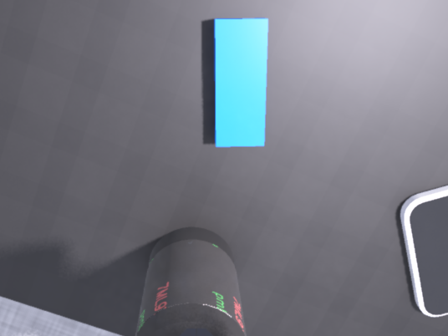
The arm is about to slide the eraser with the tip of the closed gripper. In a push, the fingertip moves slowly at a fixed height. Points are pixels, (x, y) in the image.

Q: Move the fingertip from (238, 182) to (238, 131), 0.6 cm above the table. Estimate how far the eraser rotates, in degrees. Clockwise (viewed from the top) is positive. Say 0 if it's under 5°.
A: 0

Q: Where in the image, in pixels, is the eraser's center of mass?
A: (239, 83)

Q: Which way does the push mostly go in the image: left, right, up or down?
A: up
